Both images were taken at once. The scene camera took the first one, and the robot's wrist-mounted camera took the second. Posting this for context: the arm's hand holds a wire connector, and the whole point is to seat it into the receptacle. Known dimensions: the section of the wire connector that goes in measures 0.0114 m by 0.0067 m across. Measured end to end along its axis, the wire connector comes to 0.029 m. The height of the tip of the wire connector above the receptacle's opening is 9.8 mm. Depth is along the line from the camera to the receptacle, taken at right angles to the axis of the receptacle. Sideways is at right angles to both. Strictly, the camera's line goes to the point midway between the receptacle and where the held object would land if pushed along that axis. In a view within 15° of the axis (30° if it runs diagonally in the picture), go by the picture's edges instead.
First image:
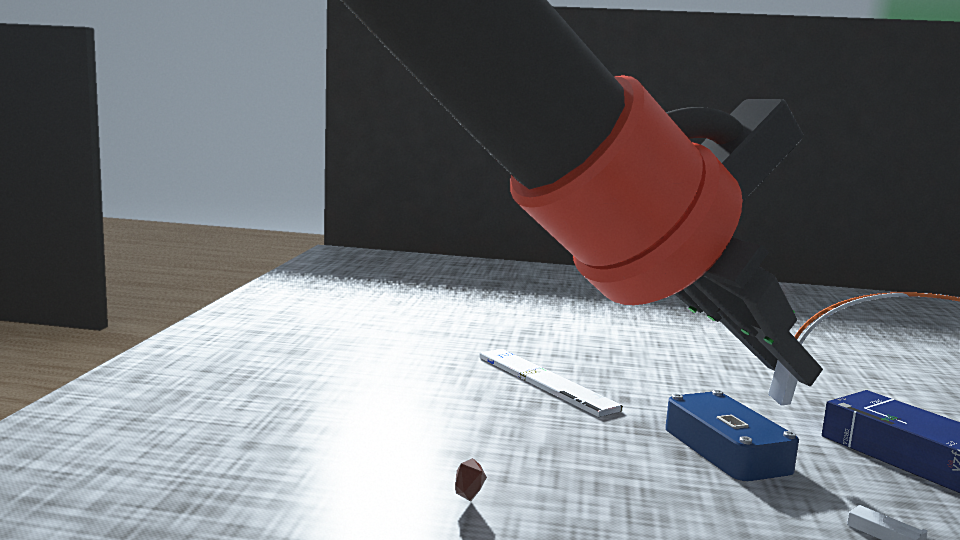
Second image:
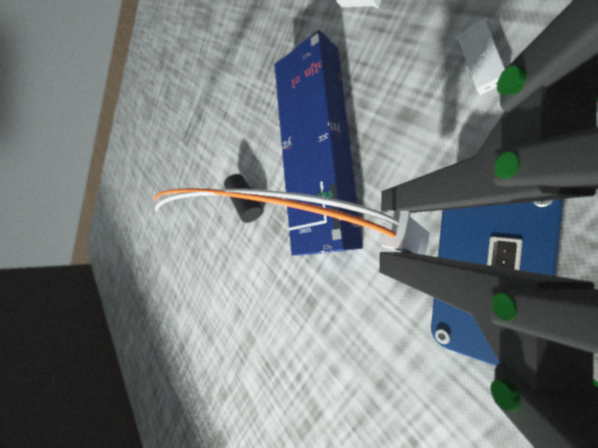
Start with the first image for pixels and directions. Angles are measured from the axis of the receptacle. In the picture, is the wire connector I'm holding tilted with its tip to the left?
Yes

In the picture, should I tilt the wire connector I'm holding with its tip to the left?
No

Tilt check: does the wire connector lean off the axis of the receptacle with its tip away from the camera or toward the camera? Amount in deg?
Away, 10 degrees

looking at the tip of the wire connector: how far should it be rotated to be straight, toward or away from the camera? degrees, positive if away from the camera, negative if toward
-10°

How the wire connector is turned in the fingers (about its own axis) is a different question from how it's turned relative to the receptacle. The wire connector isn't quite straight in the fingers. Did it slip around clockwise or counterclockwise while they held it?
It slipped around clockwise, 6 degrees.

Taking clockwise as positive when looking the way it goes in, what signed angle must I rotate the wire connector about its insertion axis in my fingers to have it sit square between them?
-6°

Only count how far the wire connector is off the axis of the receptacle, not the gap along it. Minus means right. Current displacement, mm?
-22 mm

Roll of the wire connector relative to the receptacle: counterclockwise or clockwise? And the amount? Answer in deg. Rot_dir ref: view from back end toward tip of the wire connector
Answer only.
Clockwise, 1 degree

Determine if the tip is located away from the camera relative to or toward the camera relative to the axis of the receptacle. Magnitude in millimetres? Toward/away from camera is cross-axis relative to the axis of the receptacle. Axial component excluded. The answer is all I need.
Away, 18 mm

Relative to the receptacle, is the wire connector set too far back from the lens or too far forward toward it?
Too far back from the lens, 18 mm.
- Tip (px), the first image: (779, 399)
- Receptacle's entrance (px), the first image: (732, 420)
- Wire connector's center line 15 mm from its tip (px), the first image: (786, 375)
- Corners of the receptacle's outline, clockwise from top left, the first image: (719, 416), (731, 415), (745, 424), (734, 425)
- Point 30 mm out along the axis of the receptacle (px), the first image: (739, 366)
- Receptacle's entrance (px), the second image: (503, 256)
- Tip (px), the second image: (419, 244)
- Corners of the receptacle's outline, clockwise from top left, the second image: (493, 239), (517, 242), (514, 274), (490, 270)
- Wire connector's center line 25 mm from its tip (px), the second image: (398, 231)
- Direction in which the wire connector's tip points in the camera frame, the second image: [0.61, 0.24, 0.76]
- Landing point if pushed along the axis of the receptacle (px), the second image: (427, 244)
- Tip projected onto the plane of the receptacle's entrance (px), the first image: (776, 416)
